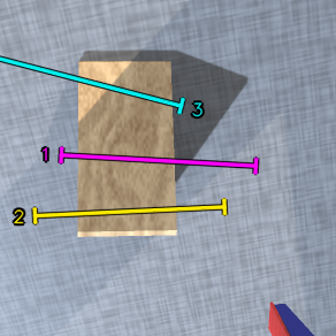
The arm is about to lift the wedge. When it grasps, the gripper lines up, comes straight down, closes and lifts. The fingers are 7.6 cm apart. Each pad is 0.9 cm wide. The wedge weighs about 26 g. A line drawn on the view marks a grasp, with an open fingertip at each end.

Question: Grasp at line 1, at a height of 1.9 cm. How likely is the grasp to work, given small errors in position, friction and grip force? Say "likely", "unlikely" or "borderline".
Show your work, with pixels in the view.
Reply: Open fingertips: (61, 155) and (255, 165)
Way in: clear.
The fingers overlap it by 0.8 cm from their tips.
Width at the pads: 3.6 cm
Once gripped, the pads press on it head-on.
Weight: about 26 g
Center of mass: (125, 160), 0.3 cm horizontally from the middle of where it's gripped
The pads can hold that.
Answer: likely
